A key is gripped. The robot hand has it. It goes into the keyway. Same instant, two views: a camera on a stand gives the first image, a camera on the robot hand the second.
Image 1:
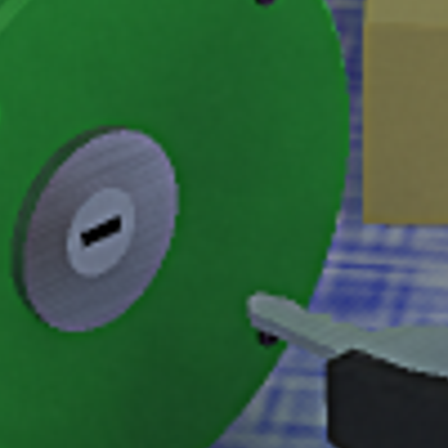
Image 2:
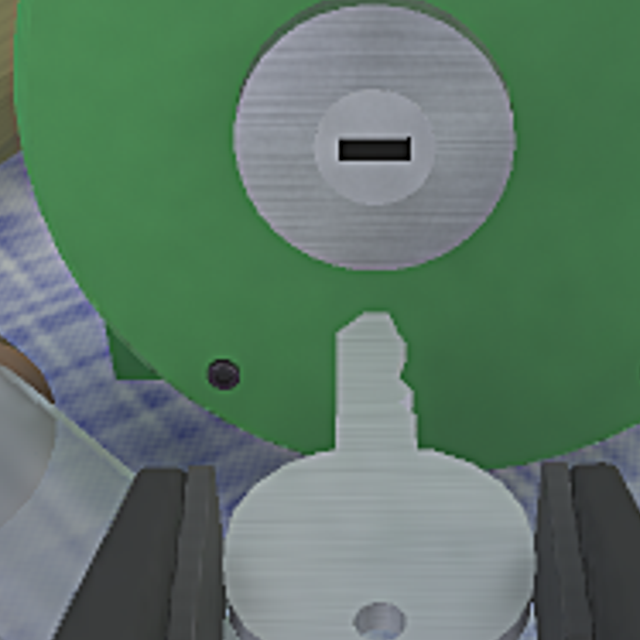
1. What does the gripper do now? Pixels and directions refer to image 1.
It's lined up and straight, so push it straight in.
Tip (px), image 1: [253, 301]
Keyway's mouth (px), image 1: [101, 231]
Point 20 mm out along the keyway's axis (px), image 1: [200, 277]
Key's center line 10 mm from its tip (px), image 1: [306, 325]
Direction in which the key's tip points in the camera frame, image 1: [-0.63, -0.32, 0.71]
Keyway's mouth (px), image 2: [374, 149]
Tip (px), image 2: [376, 322]
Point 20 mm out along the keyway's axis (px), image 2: [376, 257]
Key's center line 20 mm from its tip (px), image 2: [378, 465]
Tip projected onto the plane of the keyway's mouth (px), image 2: [374, 149]
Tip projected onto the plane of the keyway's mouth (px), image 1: [101, 232]
